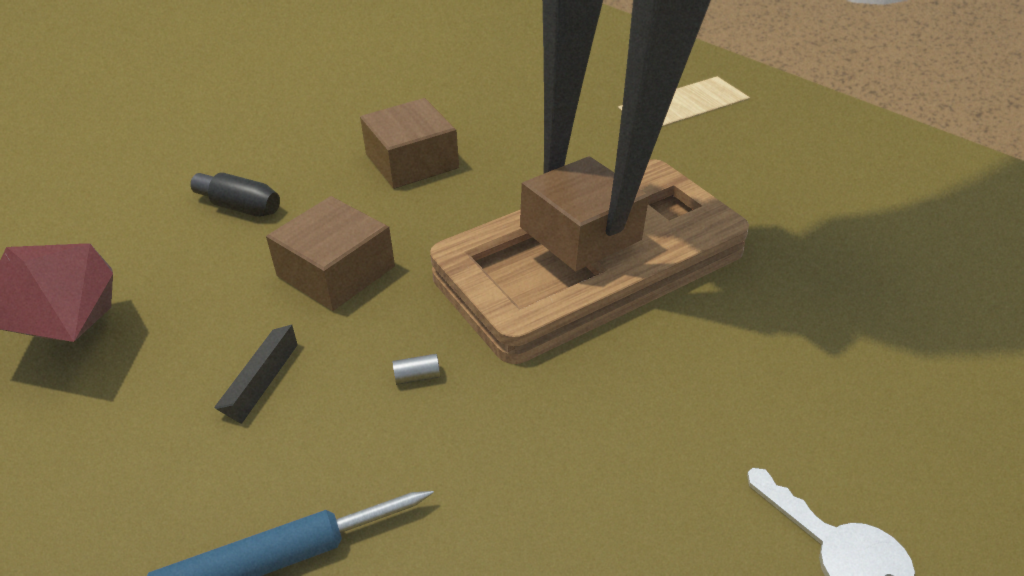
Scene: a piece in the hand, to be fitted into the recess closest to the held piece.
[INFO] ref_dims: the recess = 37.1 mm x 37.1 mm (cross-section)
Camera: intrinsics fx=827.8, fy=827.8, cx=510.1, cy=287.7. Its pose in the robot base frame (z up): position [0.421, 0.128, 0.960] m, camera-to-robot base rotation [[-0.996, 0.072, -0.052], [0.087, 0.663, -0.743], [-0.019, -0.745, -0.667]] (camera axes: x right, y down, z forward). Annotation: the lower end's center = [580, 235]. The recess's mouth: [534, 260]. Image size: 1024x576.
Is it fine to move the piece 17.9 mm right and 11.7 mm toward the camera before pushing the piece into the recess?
Not yet. That move goes the wrong way. Tilt the piece's top 3 deg left, pivoting on its lower end. Turn it 5 deg clockwise, as seen from its top. Shift the piece 17.9 mm left and 11.7 mm toward the camera. Then push it straight in.
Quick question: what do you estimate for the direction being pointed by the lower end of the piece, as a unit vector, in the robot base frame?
[0.05, 0.02, -1.00]
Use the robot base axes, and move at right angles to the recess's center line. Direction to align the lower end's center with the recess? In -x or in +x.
+x
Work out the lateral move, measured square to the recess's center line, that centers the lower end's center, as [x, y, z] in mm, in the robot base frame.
[19.4, 9.0, 0.0]
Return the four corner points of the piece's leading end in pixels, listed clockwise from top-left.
[522, 229], [584, 202], [638, 241], [575, 271]
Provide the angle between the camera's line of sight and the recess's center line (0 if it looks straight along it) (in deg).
50 deg
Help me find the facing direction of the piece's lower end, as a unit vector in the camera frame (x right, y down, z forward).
[-0.03, 0.76, 0.65]
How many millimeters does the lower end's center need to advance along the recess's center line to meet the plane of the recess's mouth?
4.2 mm
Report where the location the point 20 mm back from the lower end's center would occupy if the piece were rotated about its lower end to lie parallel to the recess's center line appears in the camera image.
[582, 194]
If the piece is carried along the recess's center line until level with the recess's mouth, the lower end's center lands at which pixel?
[579, 243]
